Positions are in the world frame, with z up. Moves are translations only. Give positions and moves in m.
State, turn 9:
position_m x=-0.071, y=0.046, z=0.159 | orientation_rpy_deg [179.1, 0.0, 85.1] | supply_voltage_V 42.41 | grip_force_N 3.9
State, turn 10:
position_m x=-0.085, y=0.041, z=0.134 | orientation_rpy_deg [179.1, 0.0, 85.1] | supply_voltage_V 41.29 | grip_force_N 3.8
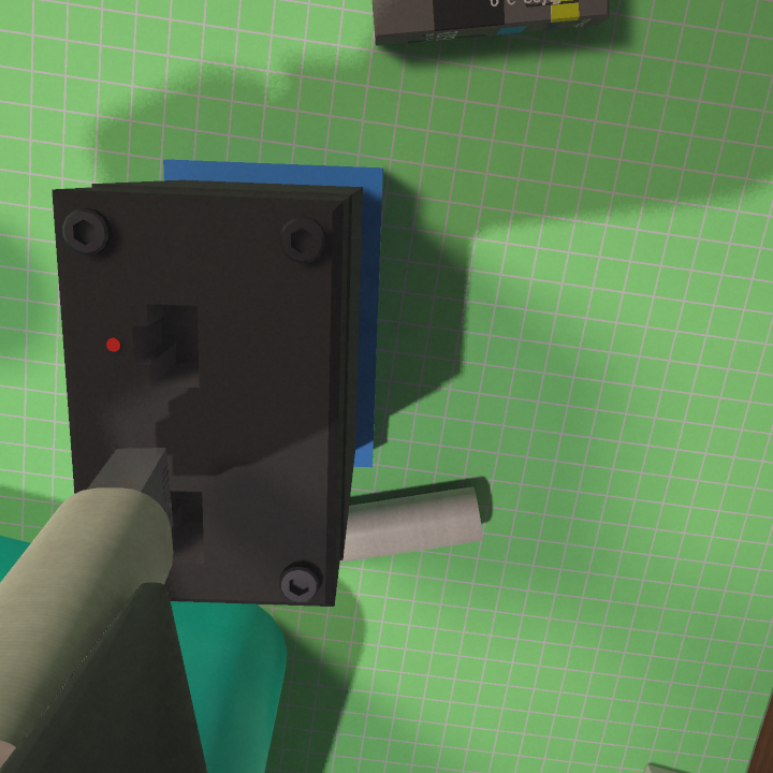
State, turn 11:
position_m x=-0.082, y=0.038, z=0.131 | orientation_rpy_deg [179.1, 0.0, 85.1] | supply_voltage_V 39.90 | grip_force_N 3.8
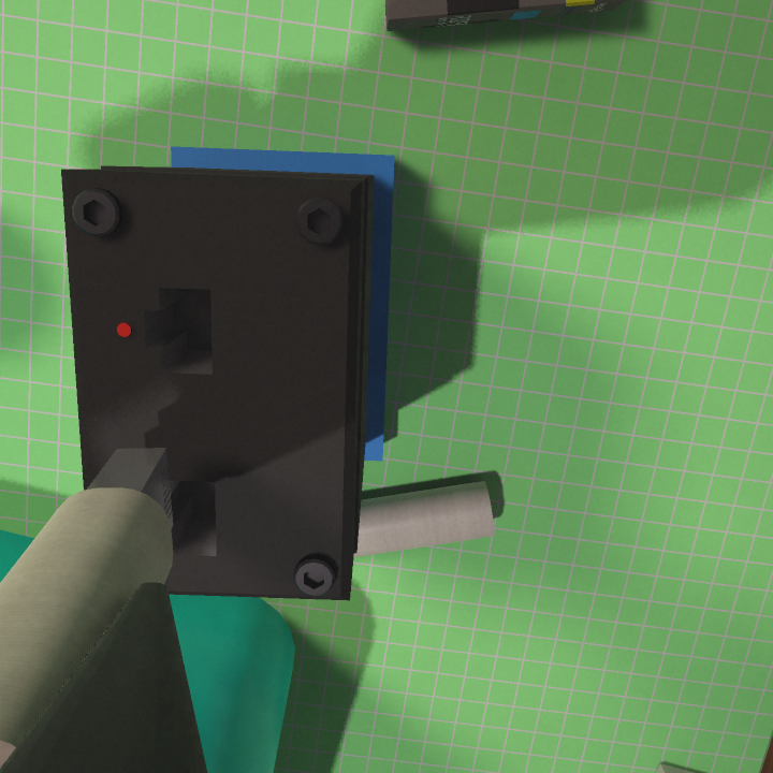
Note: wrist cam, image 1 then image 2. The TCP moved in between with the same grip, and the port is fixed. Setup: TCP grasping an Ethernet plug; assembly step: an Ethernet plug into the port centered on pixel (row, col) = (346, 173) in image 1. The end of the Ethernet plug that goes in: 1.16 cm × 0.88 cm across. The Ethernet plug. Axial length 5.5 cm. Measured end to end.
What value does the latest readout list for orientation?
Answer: [179.1, 0.0, 85.1]
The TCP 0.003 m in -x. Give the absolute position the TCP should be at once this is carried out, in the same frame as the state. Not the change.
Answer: x=-0.085, y=0.038, z=0.131
